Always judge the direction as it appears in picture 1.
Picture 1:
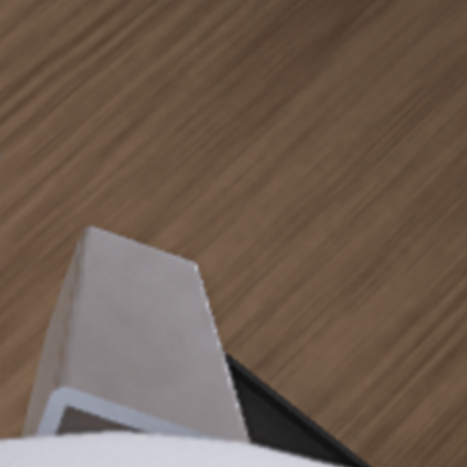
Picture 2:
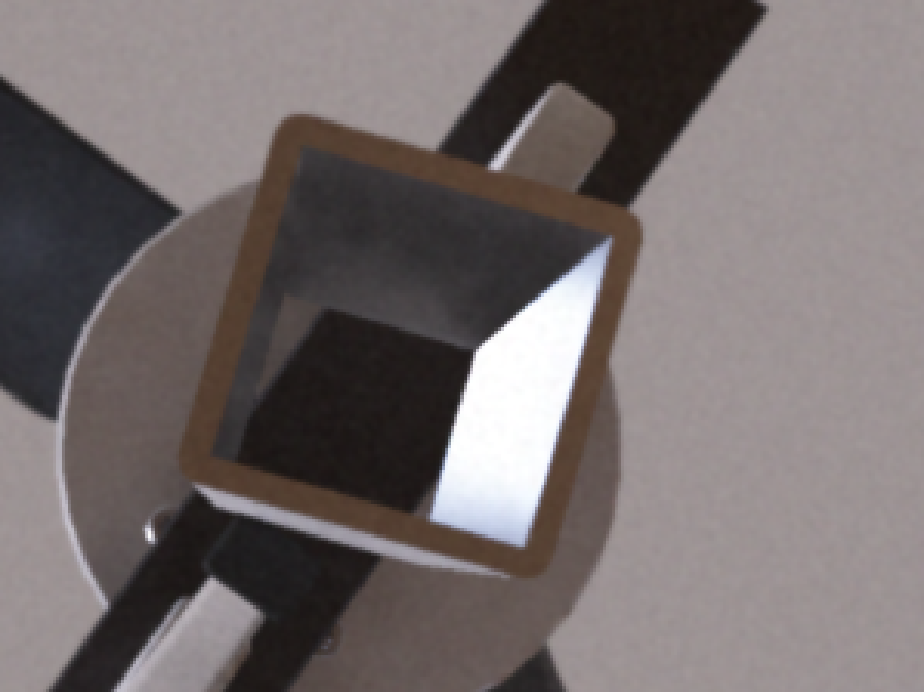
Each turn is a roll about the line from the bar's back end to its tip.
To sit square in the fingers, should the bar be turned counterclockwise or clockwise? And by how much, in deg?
Counterclockwise, 19 degrees
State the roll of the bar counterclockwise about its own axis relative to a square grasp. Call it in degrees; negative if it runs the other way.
-19
